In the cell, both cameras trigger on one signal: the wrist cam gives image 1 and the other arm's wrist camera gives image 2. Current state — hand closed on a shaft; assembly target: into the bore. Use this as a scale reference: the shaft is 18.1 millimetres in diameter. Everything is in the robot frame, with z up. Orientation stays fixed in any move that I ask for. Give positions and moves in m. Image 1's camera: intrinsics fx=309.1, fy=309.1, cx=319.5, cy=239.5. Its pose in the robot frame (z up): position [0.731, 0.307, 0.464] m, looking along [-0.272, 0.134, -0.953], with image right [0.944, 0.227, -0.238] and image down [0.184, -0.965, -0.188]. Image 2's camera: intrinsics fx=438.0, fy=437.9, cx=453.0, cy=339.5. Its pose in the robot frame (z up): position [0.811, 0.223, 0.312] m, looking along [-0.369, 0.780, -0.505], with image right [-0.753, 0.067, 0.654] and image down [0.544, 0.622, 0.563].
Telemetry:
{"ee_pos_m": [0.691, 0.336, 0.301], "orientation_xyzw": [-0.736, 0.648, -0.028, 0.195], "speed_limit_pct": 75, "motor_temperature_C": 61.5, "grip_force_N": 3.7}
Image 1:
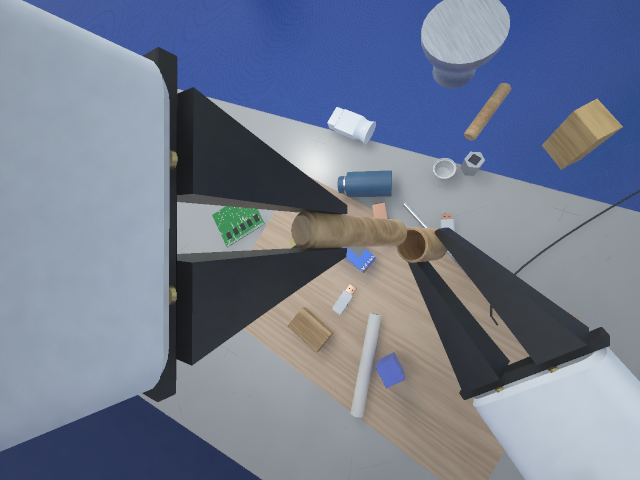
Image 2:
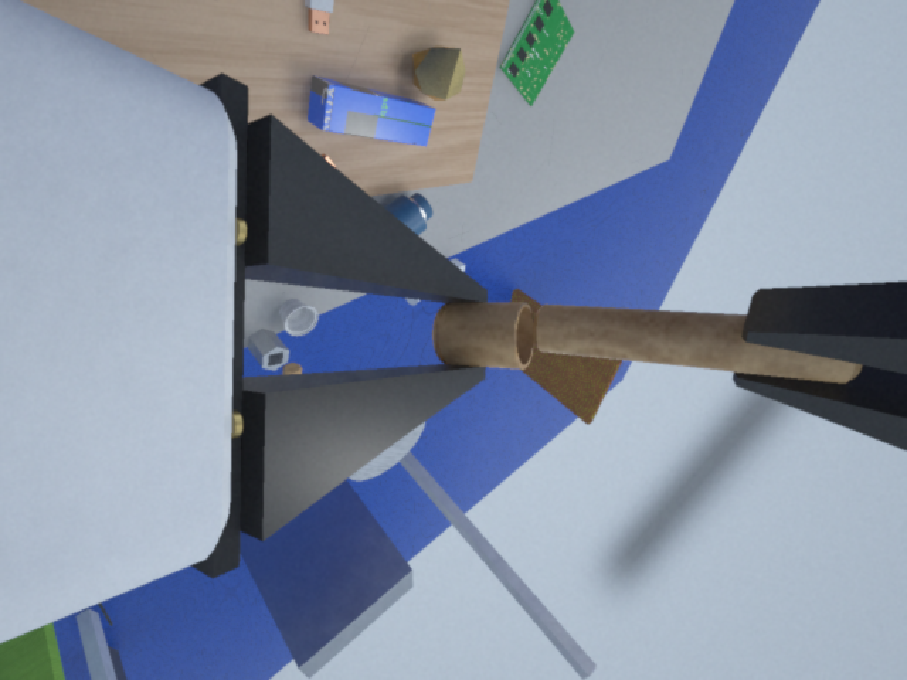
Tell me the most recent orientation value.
[-0.736, 0.648, -0.028, 0.195]

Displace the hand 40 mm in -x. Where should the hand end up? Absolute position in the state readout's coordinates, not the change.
[0.651, 0.336, 0.301]
